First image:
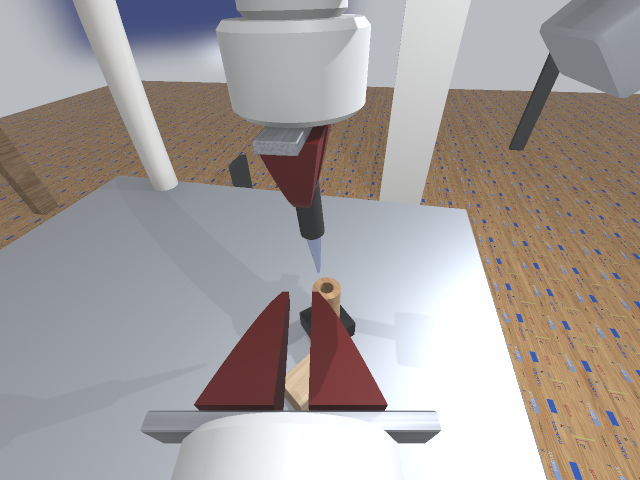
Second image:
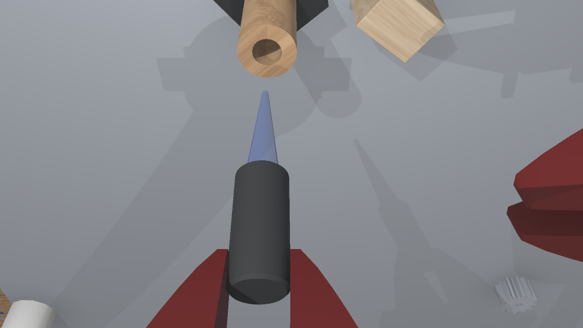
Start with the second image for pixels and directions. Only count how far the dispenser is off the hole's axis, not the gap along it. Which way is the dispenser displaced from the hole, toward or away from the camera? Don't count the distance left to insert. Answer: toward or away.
away
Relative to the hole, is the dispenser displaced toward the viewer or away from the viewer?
Away from the viewer
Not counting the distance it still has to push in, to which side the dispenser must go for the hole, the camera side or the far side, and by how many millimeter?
To the camera side, 7 mm.
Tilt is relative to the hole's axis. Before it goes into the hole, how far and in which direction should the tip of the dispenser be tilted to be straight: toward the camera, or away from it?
4° away from the camera
